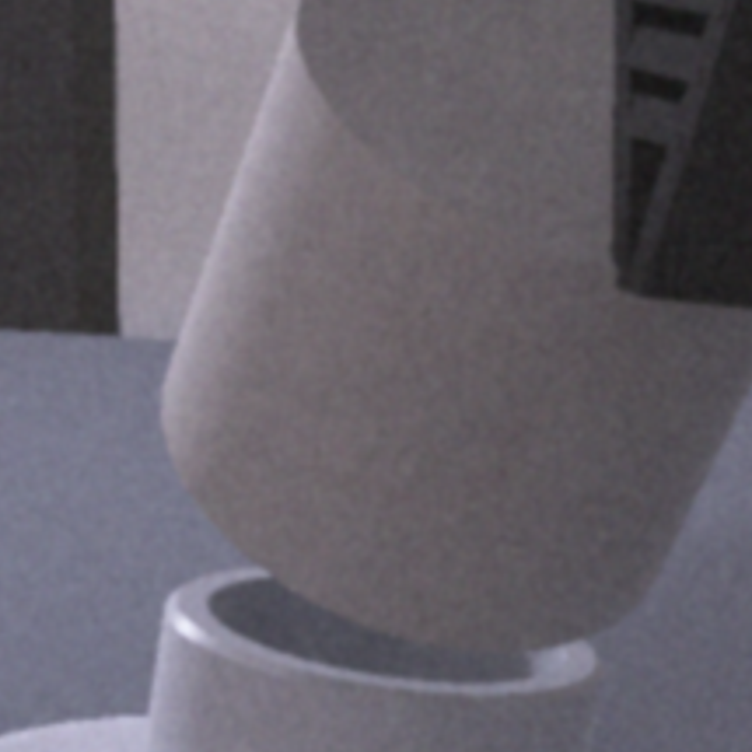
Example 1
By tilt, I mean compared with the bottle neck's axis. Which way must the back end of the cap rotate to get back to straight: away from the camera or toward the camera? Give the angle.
Away from the camera, 27°
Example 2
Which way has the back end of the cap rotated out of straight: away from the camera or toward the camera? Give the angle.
Toward the camera, 27°
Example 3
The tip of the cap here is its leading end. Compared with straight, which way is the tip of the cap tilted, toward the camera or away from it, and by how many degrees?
Away from the camera, 27°
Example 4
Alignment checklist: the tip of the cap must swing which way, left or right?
right
